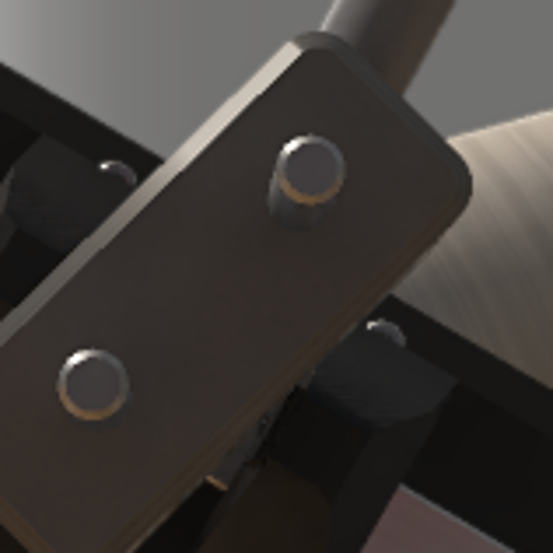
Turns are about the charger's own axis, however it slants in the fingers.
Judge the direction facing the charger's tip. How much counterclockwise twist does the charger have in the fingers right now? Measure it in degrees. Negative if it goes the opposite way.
-15
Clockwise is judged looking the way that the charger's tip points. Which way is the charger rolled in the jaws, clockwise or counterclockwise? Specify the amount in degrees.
Counterclockwise, 15°
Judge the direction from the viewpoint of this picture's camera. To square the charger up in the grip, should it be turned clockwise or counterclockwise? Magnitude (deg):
Counterclockwise, 15°
